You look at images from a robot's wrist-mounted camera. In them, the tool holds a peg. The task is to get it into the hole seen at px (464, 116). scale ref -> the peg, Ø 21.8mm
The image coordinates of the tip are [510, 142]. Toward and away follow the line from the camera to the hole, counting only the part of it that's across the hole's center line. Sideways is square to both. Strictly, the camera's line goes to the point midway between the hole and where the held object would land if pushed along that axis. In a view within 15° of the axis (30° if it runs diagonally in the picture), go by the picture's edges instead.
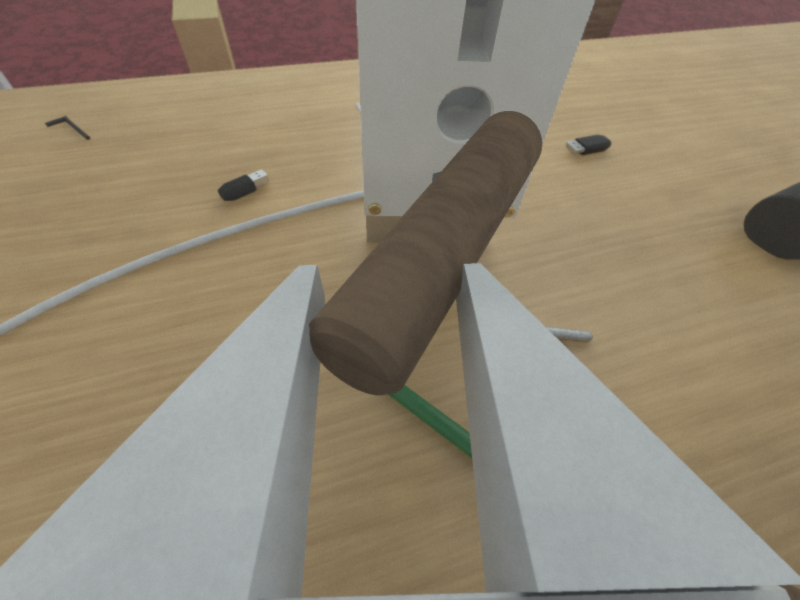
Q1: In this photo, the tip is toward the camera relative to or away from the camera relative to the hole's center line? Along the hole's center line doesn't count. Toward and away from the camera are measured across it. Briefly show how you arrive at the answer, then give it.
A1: Tip at [510, 142], hole at [464, 116]
Gap along the axis ≈ 37.7 mm
Pushed straight in, it lands at [491, 89]
Its miss has a component of 13.4 px toward the camera
Scale that way ≈ 2.37 px/mm
Offset = 13.4 / 2.37 = 5.7 mm
=> toward

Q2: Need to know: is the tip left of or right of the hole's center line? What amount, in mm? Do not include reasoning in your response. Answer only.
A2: 12.9 mm right

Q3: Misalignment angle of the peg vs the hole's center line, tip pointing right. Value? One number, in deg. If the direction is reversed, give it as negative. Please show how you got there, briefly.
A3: Tip at [510, 142]
50 mm back along its center line: [449, 226]
If it were straight, that would be at [548, 250]
The difference has a component of 87.5 px left
At about 4.04 px/mm, that's 87.5 / 4.04 = 21.7 mm
Its back end leans asin(21.7 / 50) = 26° that way, so its tip points right
=> 26

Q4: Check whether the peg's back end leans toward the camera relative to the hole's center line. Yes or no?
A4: yes

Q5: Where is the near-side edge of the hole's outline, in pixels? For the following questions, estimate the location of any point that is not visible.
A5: [455, 90]

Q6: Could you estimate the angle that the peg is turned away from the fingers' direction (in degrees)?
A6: 30

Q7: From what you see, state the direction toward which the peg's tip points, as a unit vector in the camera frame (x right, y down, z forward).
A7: [0.48, -0.67, 0.57]

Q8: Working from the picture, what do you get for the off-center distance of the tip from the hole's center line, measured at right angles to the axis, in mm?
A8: 14.1
